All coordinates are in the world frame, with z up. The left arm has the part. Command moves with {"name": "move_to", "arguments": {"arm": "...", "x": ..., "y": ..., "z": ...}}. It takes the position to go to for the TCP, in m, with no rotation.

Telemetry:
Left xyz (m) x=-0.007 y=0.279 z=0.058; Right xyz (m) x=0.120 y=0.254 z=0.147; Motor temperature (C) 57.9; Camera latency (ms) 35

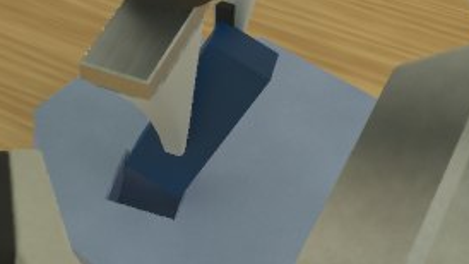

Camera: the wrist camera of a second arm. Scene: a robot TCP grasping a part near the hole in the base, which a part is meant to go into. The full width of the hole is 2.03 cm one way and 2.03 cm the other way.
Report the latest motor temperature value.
57.9 C
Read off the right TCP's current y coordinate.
0.254 m
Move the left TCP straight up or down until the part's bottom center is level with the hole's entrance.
{"name": "move_to", "arguments": {"arm": "left", "x": -0.007, "y": 0.279, "z": 0.052}}
